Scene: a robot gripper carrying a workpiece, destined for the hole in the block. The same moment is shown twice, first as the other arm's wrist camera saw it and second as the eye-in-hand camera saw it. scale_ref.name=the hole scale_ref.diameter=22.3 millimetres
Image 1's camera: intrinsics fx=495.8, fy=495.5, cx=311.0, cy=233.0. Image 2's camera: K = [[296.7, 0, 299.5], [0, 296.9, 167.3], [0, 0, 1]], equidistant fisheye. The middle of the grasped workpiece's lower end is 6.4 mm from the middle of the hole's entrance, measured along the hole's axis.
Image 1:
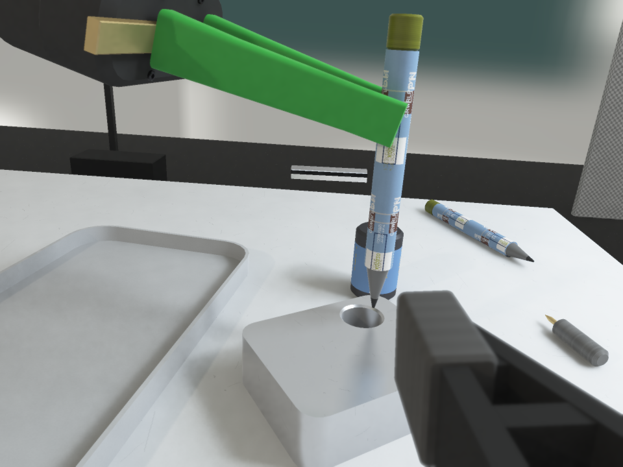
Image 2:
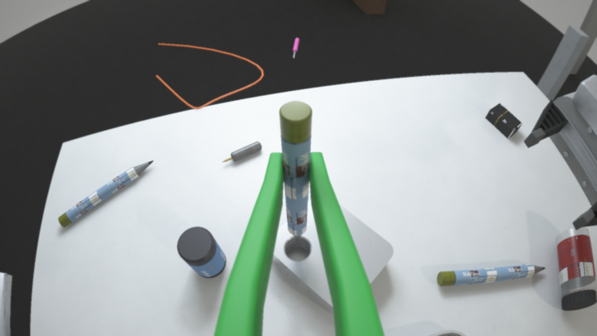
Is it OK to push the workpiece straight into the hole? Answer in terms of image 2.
Not yet. Move the workpiece 5.6 mm towards the camera. Then slide it straight in.
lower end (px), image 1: [373, 307]
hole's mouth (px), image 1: [361, 315]
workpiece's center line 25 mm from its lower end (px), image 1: [378, 265]
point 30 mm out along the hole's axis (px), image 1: [367, 266]
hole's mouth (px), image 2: [297, 248]
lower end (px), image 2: [297, 239]
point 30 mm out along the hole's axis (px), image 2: [297, 234]
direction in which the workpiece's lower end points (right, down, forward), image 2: [0.00, 0.59, 0.81]
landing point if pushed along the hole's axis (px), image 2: [297, 242]
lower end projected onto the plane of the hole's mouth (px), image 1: [372, 317]
